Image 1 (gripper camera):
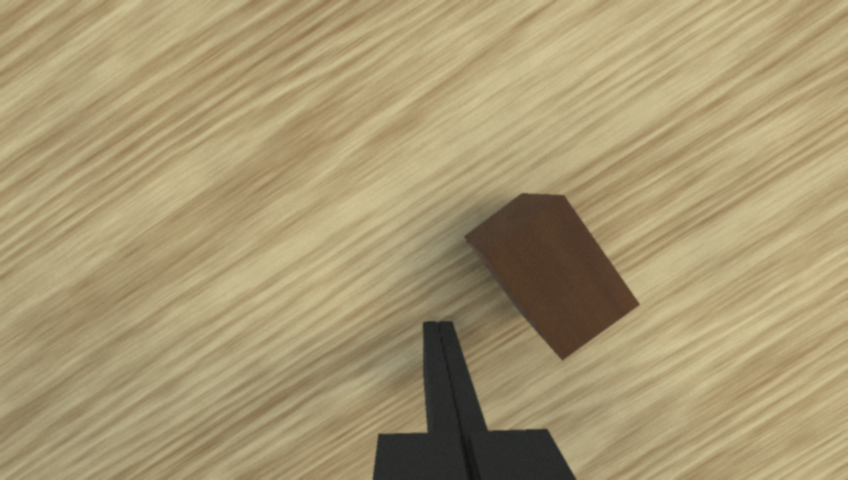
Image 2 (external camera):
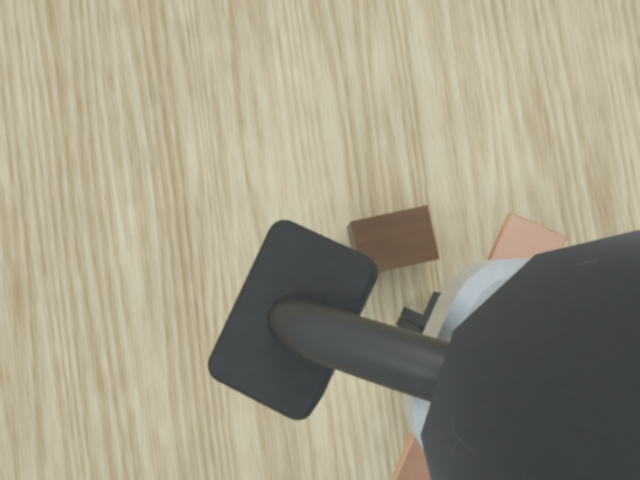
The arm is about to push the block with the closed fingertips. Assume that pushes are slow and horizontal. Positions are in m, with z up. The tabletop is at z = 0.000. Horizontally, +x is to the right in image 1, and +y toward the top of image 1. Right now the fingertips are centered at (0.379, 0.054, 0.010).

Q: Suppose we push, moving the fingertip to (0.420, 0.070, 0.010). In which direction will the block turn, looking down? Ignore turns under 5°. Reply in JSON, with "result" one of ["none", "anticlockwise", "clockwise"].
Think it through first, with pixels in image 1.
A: The push goes from (437, 349) to (547, 307).
In image 1, it goes mostly right.
The center of mass is at (539, 265). Projected to the push's height, it's at (529, 260).
The push's line passes below the center of mass.
Pushing right, below the center of mass, turns it counterclockwise.
Answer: {"result": "anticlockwise"}

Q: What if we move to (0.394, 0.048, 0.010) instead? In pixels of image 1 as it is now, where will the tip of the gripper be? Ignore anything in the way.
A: (475, 364)
